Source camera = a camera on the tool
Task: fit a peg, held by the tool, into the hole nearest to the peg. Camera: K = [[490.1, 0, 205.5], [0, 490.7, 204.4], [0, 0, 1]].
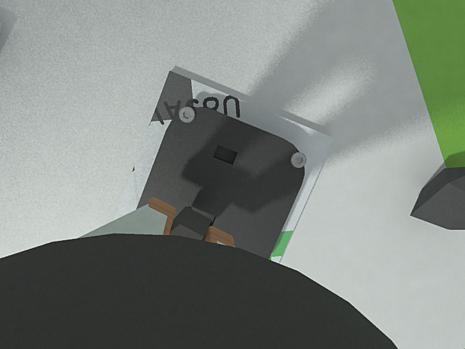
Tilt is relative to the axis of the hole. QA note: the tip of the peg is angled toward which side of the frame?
Right

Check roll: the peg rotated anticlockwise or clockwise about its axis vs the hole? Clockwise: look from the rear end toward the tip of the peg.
Clockwise

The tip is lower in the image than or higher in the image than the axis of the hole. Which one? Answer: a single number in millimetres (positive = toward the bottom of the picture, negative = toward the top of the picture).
-2.4

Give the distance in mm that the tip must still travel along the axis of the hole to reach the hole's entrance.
Hard to tell when looking along the axis: roughly 0 to 20 mm. A look from the side would help.
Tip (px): [194, 220]
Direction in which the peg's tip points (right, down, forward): [0.11, -0.16, 0.98]
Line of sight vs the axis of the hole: 13°
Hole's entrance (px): [198, 219]
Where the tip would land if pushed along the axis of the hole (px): [195, 214]
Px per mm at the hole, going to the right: 2.5
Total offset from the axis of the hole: 2.7 mm
